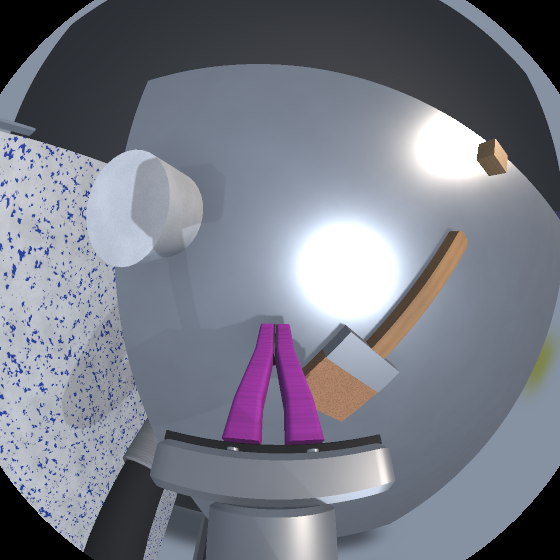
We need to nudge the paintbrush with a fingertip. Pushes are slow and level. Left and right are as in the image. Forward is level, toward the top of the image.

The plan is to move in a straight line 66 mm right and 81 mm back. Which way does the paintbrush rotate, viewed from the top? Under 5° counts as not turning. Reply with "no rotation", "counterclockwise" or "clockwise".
counterclockwise
